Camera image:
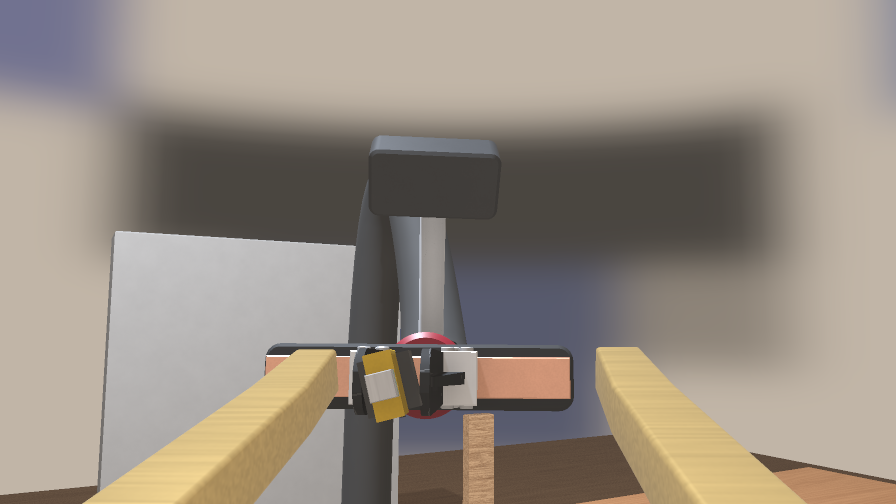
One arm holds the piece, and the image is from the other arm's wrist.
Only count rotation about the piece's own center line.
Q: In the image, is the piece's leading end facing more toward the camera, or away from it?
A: Toward
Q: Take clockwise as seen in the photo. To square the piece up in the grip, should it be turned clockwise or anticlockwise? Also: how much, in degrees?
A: Clockwise, 14.3 degrees
